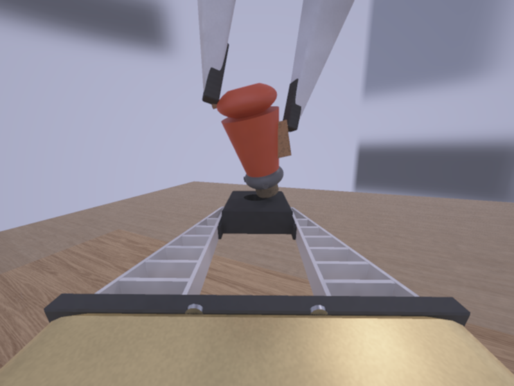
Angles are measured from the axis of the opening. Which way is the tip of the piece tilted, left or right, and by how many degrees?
Right, 13 degrees
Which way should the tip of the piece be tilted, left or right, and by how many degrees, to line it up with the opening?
Left, 13 degrees
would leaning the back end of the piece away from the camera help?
yes
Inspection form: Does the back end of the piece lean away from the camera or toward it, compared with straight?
The back end leans 17° toward the camera.
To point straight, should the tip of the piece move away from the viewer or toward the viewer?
toward
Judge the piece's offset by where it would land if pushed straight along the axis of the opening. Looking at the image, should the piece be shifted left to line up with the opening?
Yes
